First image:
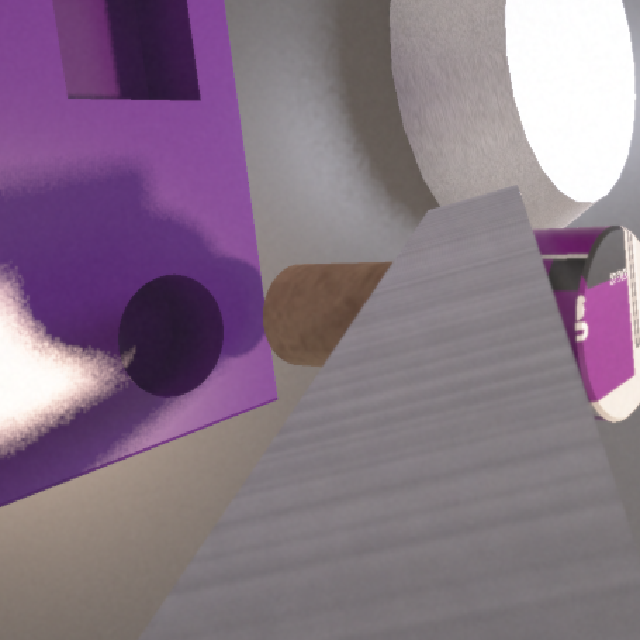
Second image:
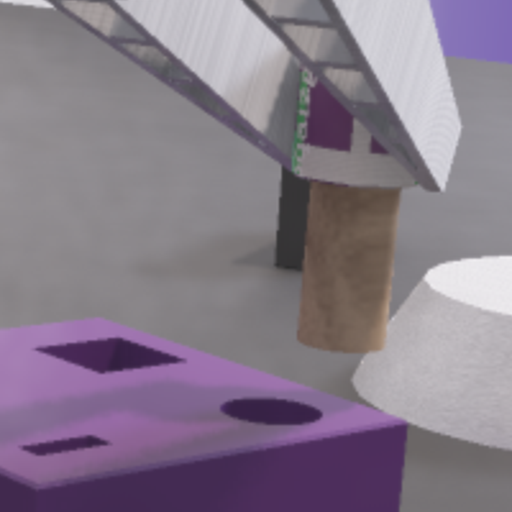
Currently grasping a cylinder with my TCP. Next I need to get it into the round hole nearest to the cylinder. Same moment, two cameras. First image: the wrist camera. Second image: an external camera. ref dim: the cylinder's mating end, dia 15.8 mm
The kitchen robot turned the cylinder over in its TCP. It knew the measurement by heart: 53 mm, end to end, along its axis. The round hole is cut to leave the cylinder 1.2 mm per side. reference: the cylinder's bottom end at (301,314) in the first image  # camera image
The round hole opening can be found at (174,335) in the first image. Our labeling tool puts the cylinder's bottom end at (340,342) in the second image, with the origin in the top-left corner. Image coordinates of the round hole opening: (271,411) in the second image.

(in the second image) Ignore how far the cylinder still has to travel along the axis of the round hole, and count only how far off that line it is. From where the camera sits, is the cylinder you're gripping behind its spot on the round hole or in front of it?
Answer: Behind

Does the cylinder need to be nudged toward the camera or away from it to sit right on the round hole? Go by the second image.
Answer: Toward it

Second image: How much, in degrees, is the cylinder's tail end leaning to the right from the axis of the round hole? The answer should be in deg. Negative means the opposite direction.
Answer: 1

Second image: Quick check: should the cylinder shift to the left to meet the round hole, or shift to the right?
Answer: It should shift to the left.

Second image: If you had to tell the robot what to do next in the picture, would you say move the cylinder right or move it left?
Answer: I'd say move it left.

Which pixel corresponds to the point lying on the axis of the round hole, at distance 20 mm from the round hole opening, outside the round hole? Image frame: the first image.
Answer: (264,339)

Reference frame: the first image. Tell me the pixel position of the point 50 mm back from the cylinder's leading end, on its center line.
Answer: (596,322)

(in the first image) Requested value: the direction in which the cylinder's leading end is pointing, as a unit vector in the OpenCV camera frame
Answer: [-0.81, 0.02, 0.58]

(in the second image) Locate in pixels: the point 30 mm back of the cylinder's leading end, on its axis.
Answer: (357,173)

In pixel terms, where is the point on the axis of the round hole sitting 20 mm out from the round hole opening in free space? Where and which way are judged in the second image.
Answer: (280,299)

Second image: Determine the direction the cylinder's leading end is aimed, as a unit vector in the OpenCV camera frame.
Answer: [-0.07, 0.94, 0.34]

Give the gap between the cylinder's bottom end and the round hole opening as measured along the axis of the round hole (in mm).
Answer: 11 mm

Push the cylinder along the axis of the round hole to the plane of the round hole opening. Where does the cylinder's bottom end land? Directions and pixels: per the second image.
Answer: (335,400)

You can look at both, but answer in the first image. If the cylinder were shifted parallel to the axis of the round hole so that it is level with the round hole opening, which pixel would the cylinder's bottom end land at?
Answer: (255,313)
